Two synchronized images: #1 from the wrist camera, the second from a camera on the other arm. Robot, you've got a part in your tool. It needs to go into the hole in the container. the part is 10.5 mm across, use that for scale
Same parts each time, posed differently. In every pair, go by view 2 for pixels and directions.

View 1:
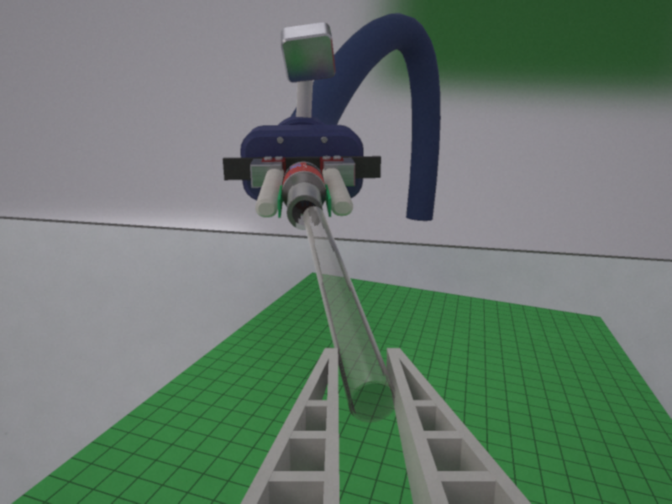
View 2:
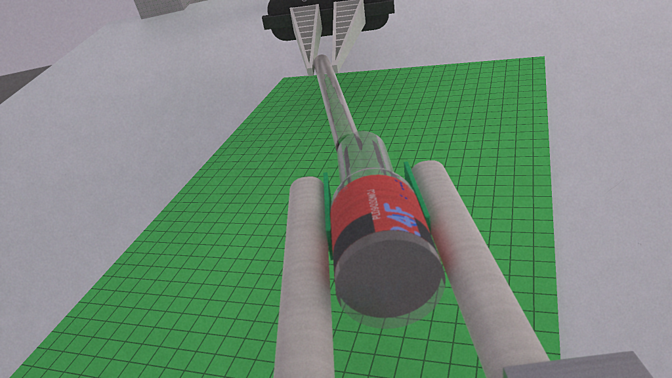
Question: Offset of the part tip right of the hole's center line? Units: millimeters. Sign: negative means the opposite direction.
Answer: -4
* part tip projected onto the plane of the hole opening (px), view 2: (350, 155)

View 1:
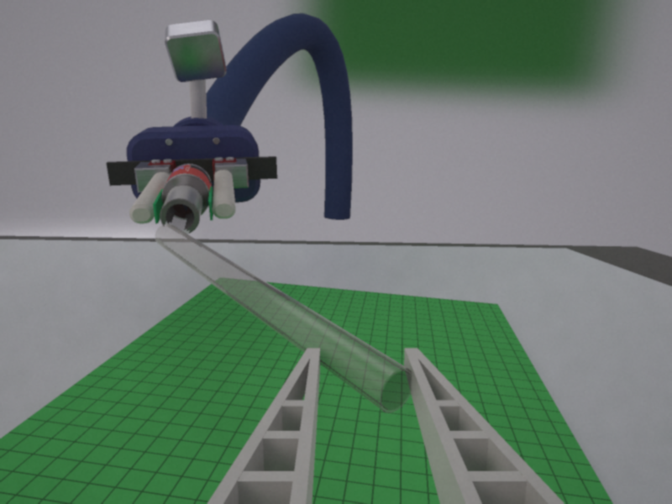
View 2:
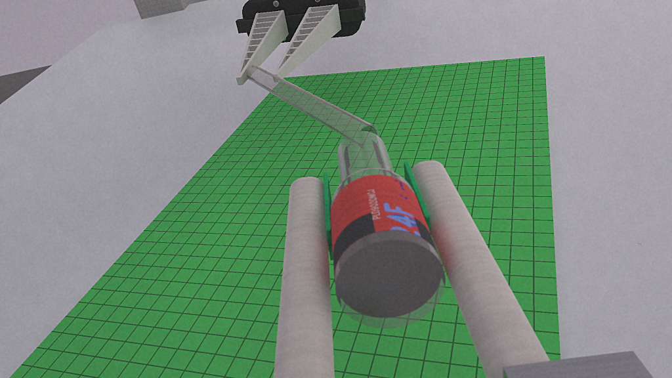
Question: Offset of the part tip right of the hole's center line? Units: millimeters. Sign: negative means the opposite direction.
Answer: 4
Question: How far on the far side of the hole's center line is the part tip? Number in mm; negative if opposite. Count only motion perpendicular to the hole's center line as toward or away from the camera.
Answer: 3
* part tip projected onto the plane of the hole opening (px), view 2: (373, 157)

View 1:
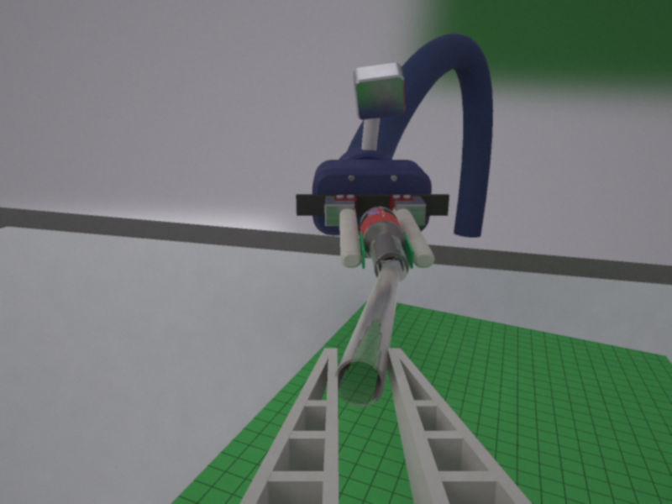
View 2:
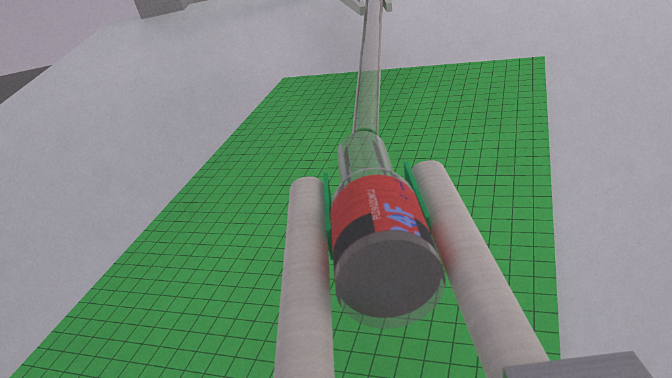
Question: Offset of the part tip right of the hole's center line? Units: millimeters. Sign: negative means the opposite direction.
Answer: 2
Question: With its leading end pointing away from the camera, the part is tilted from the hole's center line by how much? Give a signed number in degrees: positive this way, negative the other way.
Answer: 13
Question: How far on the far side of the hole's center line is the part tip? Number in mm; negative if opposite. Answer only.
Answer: -1
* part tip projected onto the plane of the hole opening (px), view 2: (367, 150)

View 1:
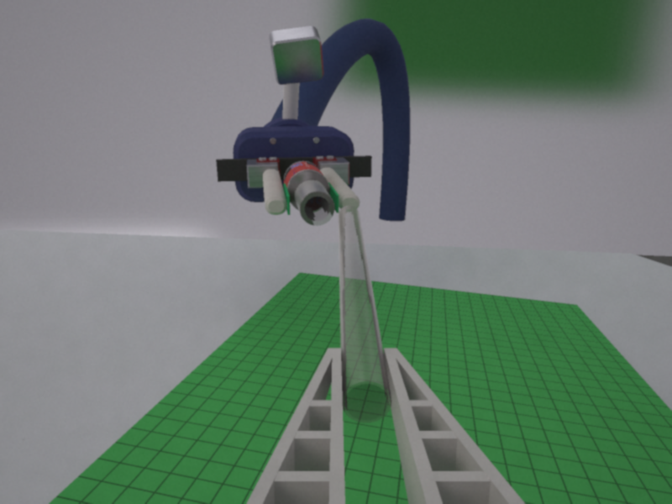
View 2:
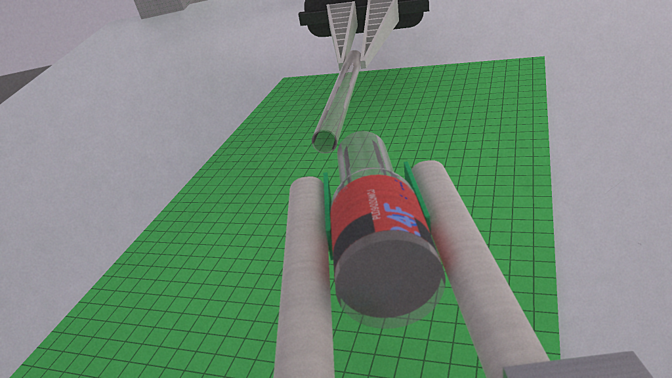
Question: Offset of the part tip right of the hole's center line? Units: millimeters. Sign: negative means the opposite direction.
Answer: -14
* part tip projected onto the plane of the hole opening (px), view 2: (325, 158)

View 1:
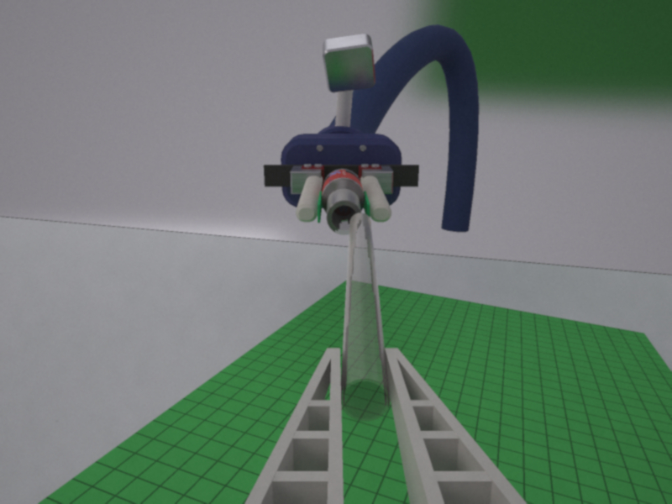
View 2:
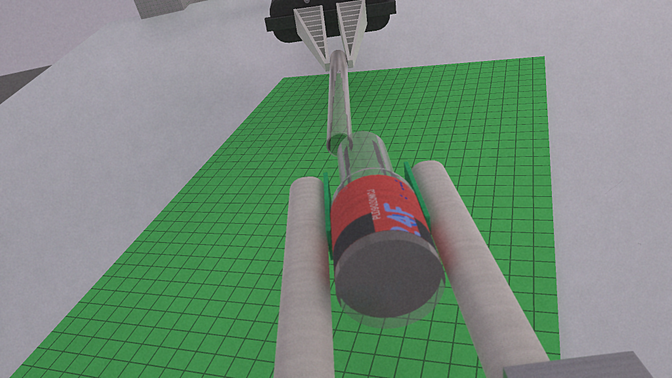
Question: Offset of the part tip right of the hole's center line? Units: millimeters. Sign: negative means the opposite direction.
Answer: -8
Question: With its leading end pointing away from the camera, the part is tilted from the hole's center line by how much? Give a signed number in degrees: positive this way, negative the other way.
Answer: 0
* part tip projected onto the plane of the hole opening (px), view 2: (341, 156)
